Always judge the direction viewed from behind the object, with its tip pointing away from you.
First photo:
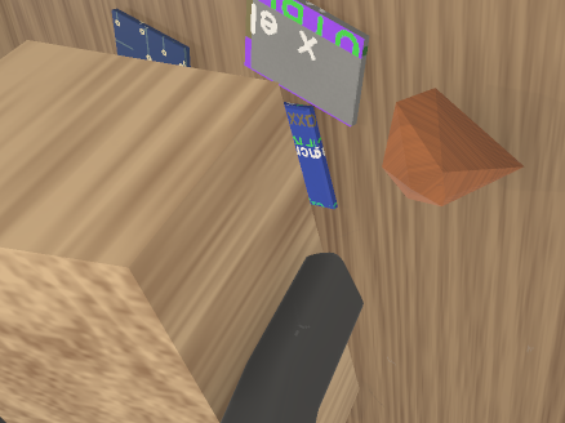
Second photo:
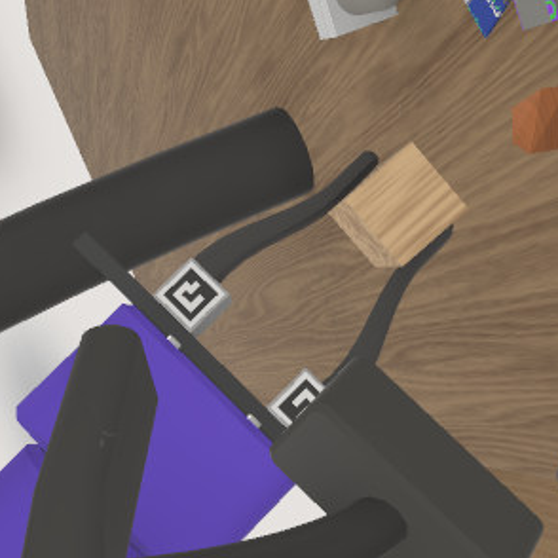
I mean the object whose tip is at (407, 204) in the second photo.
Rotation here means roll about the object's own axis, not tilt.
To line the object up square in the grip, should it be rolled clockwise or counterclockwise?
Clockwise

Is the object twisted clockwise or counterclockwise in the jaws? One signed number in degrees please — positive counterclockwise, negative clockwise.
5.0
